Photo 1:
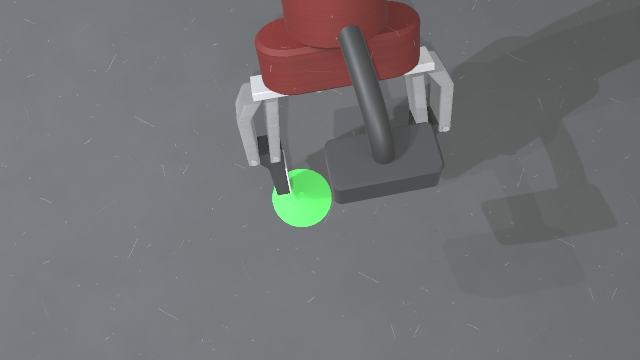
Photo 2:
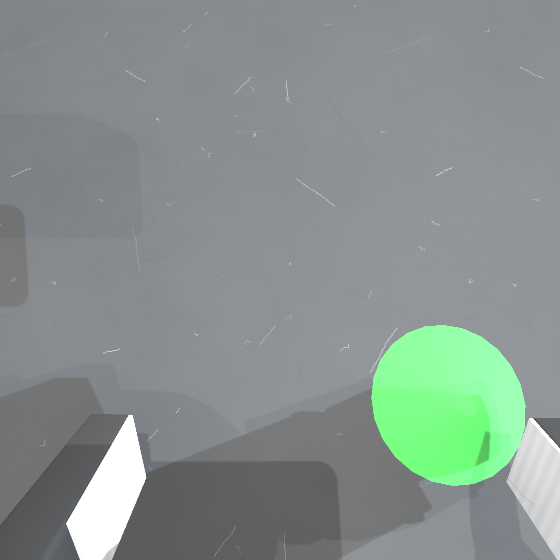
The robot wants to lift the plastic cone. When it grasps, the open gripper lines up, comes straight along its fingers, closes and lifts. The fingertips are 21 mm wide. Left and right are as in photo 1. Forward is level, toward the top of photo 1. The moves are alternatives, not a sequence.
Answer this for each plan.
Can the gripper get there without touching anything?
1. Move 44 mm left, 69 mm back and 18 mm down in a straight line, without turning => No.
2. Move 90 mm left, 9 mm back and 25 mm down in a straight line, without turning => No.
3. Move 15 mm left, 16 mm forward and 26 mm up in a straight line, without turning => Yes.
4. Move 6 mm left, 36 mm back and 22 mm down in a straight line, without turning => No.
